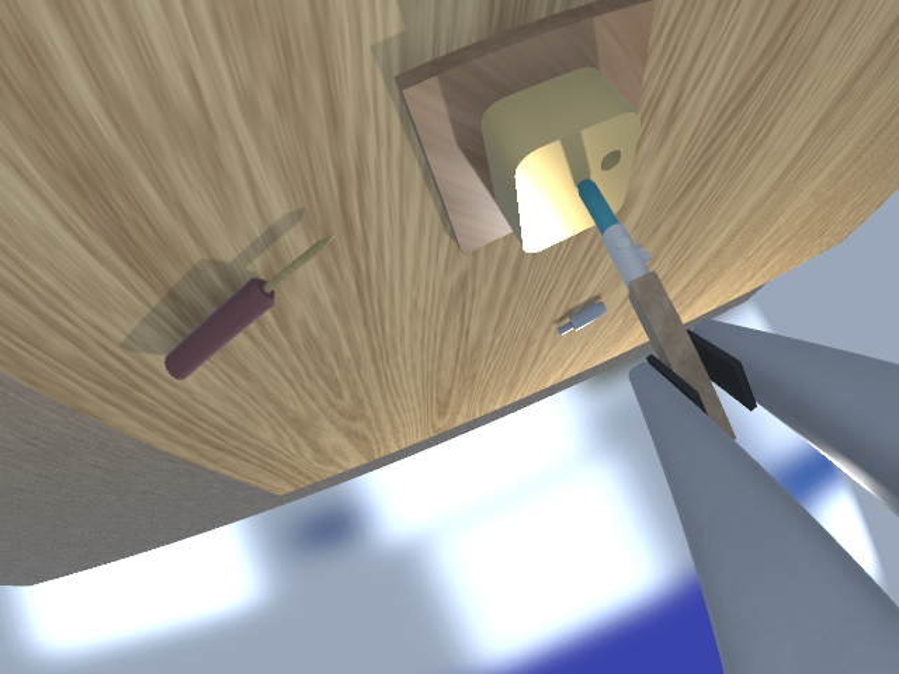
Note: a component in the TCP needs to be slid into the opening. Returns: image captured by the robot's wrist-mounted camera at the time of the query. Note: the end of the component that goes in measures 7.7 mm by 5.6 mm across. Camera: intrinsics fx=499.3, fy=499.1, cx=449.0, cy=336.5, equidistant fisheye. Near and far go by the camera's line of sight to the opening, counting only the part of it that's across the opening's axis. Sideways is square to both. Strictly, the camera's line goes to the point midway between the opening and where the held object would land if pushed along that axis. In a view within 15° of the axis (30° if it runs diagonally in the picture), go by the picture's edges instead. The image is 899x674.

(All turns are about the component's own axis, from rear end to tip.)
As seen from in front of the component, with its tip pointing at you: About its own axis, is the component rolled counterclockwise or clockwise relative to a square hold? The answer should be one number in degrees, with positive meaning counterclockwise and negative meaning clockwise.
0
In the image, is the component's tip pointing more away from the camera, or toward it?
Away
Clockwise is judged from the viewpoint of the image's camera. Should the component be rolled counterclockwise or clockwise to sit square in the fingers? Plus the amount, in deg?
0 deg
